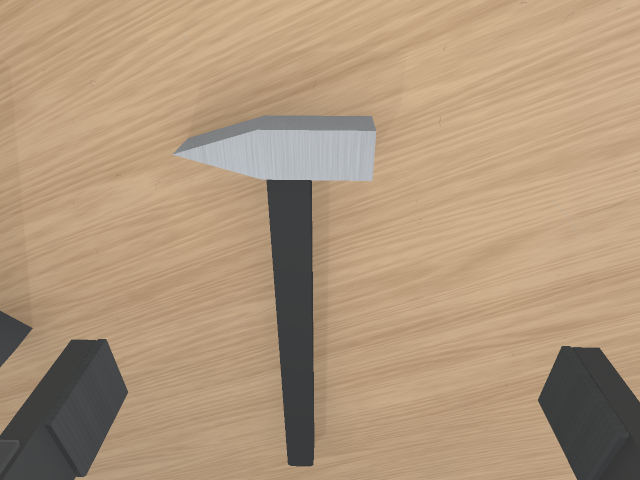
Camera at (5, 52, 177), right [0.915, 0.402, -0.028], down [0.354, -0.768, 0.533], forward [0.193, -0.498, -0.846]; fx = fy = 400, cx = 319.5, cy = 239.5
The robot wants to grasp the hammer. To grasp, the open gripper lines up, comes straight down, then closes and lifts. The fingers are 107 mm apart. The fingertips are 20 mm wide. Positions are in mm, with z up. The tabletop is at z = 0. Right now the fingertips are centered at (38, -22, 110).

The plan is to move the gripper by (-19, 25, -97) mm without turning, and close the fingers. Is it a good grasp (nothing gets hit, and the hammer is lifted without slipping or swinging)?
No

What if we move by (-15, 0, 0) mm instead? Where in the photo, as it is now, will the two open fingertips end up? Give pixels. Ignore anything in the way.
(55, 347) and (496, 354)

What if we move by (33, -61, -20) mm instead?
(203, 446) and (482, 453)

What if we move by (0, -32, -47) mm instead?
(161, 319) and (435, 323)

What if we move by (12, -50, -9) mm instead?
(145, 444) and (462, 451)

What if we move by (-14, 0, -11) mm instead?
(82, 318) and (485, 324)
